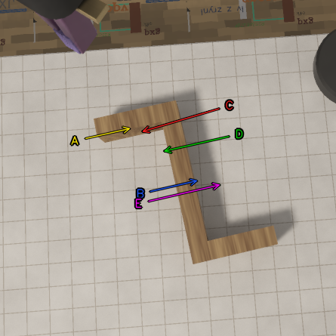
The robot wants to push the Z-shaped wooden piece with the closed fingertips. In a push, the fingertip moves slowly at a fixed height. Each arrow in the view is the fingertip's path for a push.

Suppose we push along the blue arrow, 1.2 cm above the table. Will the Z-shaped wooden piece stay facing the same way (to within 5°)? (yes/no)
yes
